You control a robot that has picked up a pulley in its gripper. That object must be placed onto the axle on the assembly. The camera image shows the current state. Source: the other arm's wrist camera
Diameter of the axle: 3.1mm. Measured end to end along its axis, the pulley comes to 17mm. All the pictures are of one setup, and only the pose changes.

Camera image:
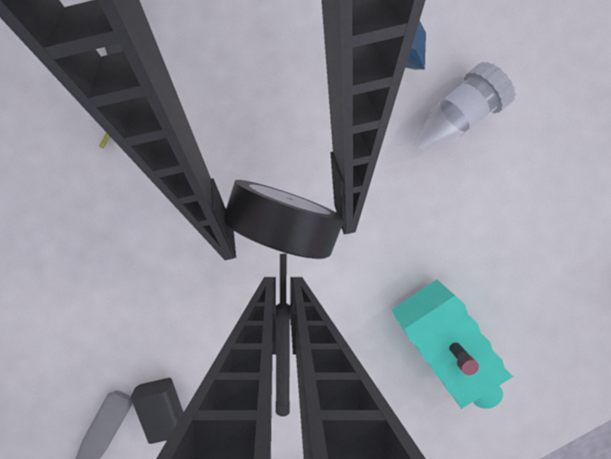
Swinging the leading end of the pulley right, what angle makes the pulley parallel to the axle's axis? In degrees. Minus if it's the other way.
18.8
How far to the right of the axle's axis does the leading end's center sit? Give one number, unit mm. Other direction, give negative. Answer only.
-2.7
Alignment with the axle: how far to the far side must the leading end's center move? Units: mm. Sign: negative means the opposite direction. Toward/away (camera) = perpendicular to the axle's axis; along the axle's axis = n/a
-0.8
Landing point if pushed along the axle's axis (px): (276, 253)

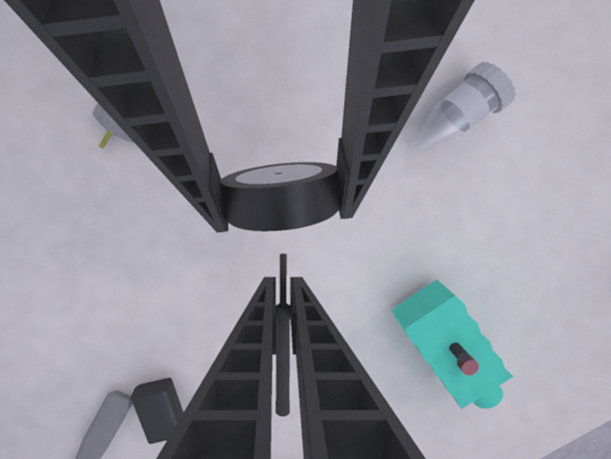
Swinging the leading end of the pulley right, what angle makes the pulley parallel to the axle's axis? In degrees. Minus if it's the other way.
-6.2
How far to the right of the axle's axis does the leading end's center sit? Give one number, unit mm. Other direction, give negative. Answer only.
-0.2
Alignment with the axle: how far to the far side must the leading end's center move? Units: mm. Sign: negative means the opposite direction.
-2.9
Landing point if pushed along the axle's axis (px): (282, 252)

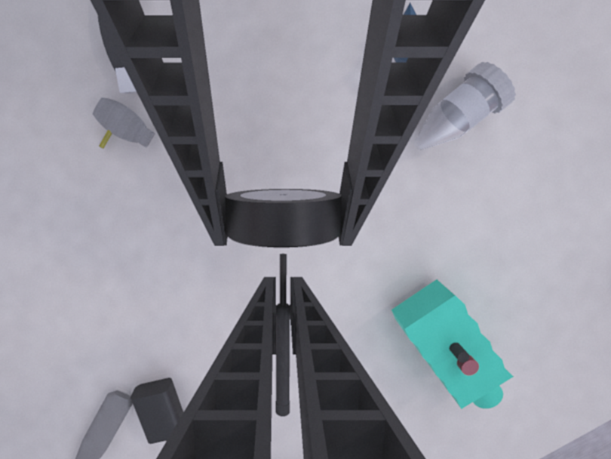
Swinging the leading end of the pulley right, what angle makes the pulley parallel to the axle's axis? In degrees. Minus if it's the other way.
-0.4
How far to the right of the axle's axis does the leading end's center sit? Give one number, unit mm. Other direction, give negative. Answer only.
0.0
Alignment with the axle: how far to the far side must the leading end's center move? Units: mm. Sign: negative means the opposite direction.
-1.9
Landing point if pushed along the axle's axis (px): (283, 253)

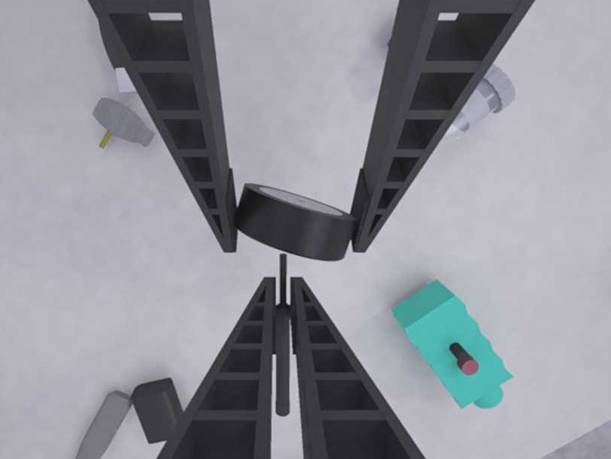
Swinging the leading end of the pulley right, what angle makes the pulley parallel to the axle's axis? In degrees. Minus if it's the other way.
17.2
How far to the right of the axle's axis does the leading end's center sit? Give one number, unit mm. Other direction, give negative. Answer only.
2.2
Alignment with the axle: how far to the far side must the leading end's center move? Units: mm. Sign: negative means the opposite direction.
2.5
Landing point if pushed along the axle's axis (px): (288, 255)
